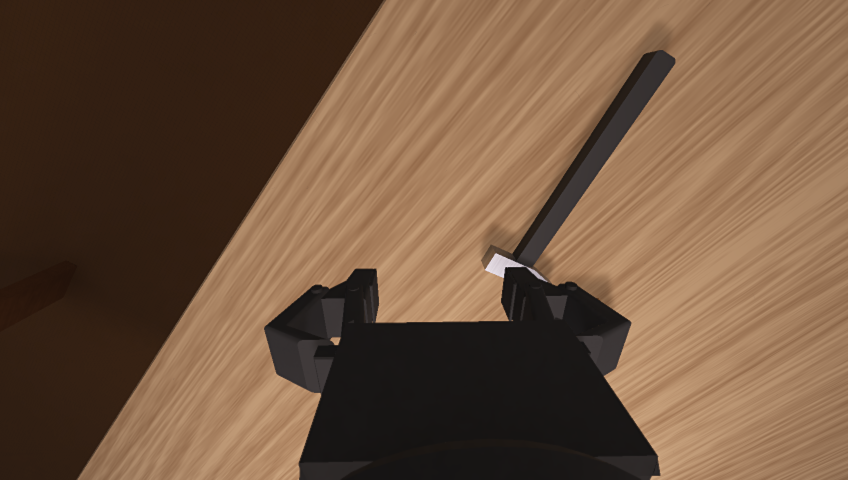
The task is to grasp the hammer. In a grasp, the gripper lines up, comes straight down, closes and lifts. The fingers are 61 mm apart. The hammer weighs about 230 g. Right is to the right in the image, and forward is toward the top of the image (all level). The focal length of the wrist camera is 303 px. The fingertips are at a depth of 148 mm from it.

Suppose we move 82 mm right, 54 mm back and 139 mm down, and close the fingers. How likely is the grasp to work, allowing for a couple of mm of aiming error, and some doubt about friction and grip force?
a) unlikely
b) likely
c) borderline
c

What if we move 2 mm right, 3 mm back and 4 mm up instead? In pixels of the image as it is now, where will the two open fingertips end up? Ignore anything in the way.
(382, 295) and (508, 294)

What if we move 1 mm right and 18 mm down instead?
(384, 267) and (496, 266)

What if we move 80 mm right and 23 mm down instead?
(526, 262) and (633, 260)

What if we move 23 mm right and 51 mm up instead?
(429, 370) and (610, 367)

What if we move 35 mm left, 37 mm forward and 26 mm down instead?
(311, 198) and (430, 197)

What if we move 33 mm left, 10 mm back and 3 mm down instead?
(314, 300) and (433, 299)

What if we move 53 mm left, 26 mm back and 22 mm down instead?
(294, 304) and (399, 303)
